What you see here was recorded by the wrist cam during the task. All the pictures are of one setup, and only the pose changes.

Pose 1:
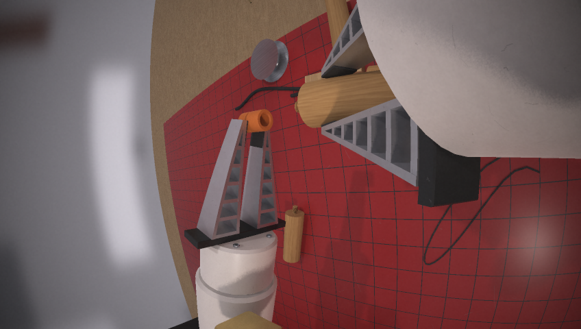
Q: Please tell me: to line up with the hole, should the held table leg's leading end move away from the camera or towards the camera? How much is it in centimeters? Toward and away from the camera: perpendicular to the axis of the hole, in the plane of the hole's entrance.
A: towards, 0.7 cm

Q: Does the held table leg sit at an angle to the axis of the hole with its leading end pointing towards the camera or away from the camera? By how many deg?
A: 0°
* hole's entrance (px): (265, 120)

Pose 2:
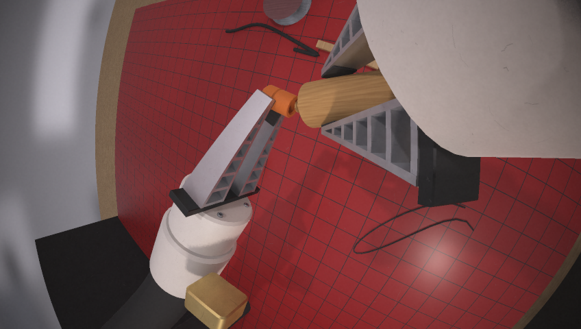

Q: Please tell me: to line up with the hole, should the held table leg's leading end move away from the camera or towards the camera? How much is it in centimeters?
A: towards, 0.1 cm

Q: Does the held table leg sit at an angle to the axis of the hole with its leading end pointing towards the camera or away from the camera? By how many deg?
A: away, 19°
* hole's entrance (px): (293, 107)

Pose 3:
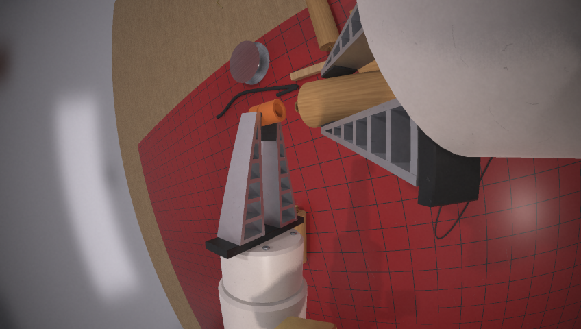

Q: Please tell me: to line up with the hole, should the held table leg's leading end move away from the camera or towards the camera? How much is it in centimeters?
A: towards, 0.3 cm

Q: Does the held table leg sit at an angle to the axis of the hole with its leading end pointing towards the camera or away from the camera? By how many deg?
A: away, 9°
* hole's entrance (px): (279, 110)

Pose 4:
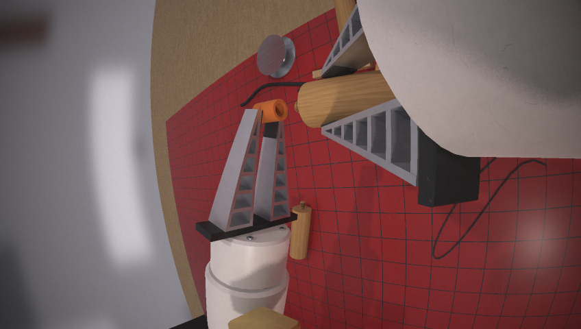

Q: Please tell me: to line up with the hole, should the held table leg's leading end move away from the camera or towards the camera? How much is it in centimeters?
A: 0.0 cm

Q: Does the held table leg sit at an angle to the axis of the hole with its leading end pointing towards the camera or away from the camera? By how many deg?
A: 0°
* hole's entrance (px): (280, 109)

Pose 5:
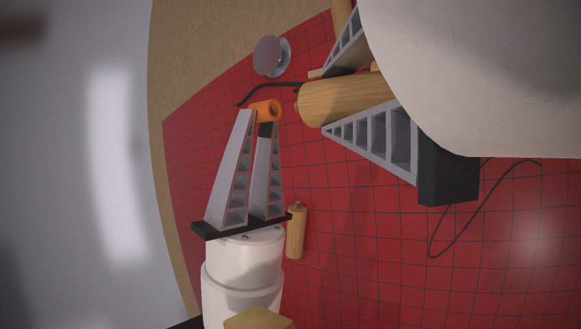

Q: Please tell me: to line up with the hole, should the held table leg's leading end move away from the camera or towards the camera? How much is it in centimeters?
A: towards, 0.1 cm

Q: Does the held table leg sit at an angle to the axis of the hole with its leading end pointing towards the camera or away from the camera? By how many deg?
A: 0°
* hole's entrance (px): (275, 109)

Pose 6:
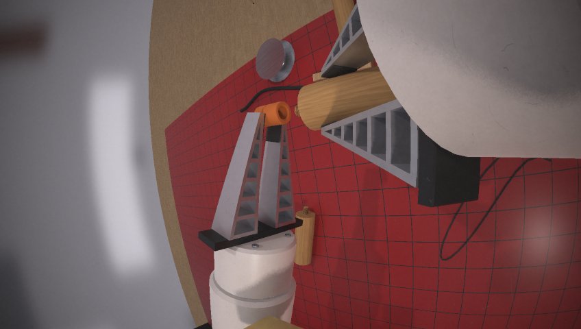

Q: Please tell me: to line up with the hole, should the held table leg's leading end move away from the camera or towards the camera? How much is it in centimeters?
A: towards, 0.2 cm

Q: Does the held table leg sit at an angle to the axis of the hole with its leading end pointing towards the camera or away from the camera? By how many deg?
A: towards, 1°
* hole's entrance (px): (283, 112)

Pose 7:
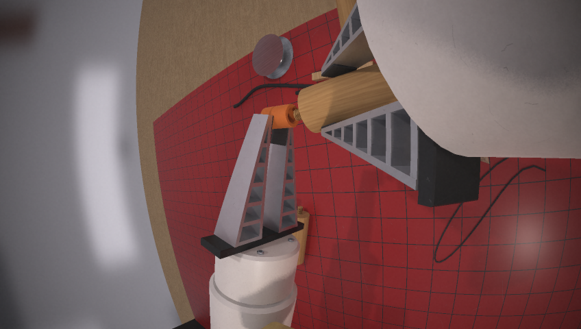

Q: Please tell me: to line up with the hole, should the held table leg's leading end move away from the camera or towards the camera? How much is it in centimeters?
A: 0.0 cm

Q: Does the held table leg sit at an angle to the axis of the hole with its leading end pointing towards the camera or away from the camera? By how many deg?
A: towards, 2°
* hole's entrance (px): (292, 115)

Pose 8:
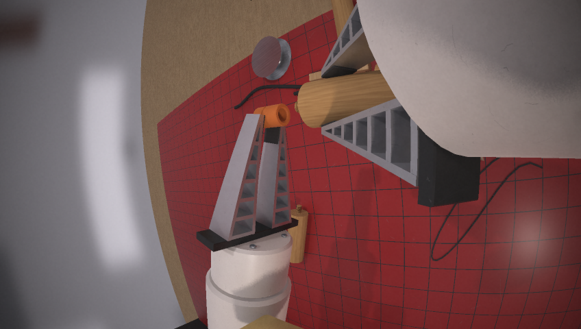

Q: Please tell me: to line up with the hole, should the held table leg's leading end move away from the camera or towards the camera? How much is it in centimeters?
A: towards, 0.2 cm

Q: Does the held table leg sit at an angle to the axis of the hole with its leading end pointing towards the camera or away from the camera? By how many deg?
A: away, 2°
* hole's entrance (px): (283, 114)
